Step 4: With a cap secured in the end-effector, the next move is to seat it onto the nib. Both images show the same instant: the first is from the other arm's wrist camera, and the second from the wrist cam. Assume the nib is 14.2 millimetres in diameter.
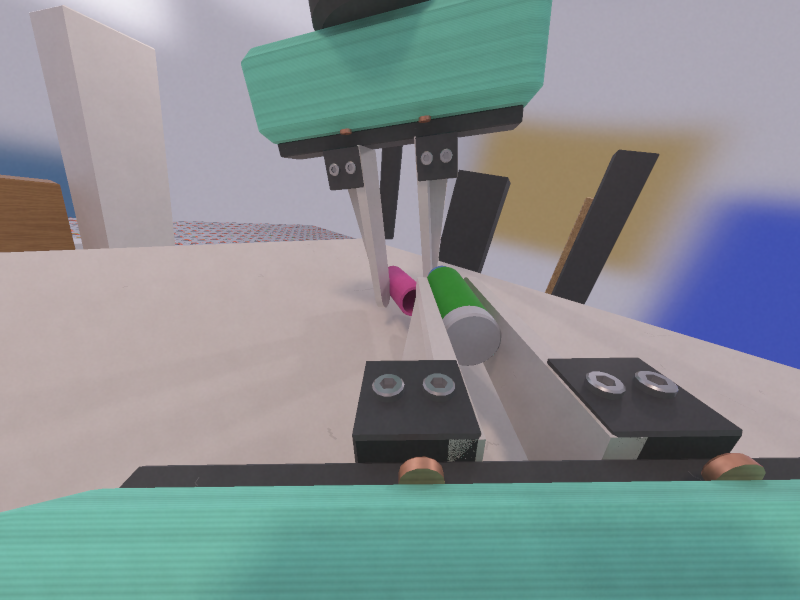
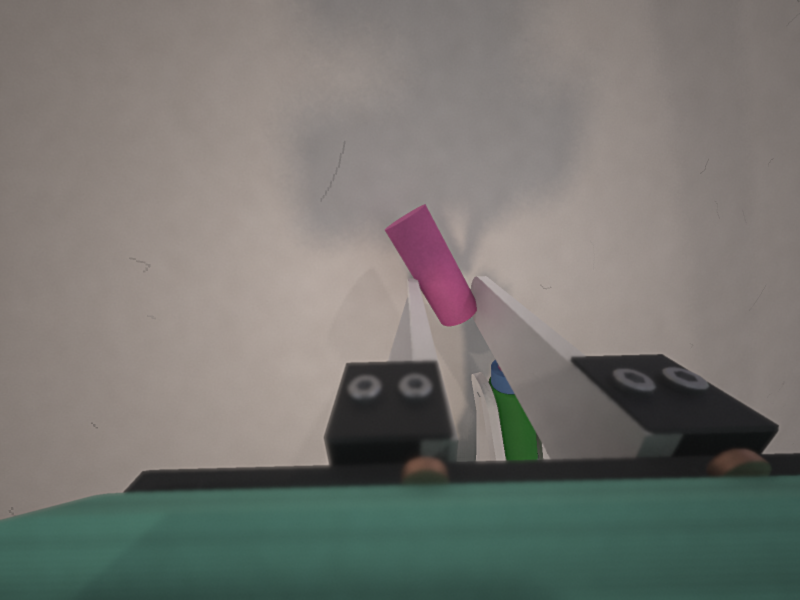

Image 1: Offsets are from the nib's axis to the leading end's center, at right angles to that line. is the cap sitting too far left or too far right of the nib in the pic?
too far left

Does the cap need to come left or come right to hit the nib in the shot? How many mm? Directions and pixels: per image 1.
Right, 15.8 mm

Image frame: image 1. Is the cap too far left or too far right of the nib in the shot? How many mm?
Left, 15.8 mm

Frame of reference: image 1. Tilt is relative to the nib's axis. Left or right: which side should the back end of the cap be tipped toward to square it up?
Right

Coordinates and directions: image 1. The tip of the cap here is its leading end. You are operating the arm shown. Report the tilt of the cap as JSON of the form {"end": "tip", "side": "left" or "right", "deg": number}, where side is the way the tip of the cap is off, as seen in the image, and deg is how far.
{"end": "tip", "side": "right", "deg": 16.3}

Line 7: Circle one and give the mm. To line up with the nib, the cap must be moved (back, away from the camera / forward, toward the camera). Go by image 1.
Forward, toward the camera, 15.3 mm

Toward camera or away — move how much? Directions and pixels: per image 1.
15.3 mm toward the camera.

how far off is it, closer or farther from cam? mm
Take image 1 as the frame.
farther, 15.3 mm
